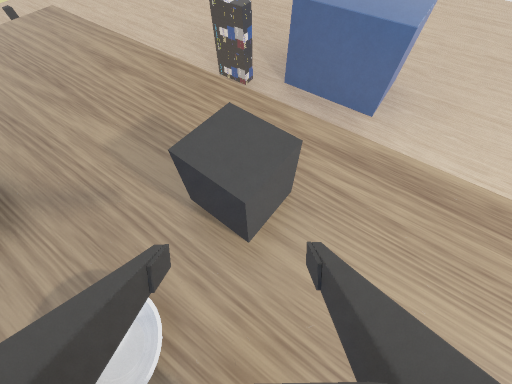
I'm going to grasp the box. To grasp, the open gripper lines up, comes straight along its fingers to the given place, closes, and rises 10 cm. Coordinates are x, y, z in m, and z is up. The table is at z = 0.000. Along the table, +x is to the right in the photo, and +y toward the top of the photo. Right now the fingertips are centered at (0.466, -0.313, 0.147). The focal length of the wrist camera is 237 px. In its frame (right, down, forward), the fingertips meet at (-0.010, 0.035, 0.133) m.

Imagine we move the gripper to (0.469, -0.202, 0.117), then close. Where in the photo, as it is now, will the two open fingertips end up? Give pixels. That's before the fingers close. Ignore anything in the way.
(207, 144) and (290, 143)

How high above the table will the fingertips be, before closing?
0.117 m

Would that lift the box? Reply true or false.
false
